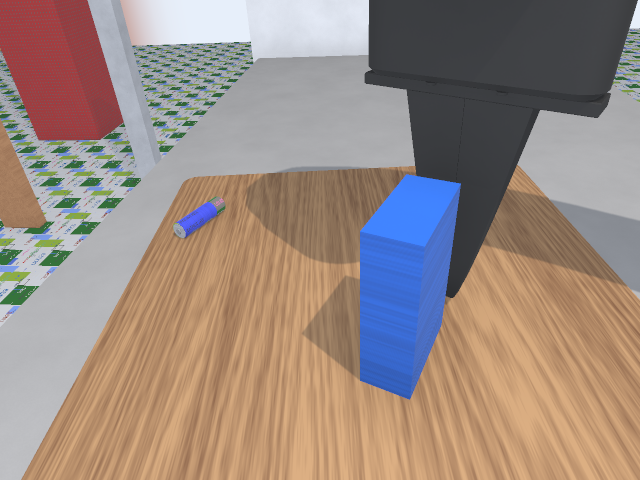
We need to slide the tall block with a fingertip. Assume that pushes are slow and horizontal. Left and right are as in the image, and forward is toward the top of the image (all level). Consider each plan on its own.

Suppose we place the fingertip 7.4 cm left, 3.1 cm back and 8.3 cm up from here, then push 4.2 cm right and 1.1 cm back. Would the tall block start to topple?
Yes.

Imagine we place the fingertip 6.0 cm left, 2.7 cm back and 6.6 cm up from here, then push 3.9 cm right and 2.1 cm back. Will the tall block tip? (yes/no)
yes

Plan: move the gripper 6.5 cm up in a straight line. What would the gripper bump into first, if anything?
Nothing
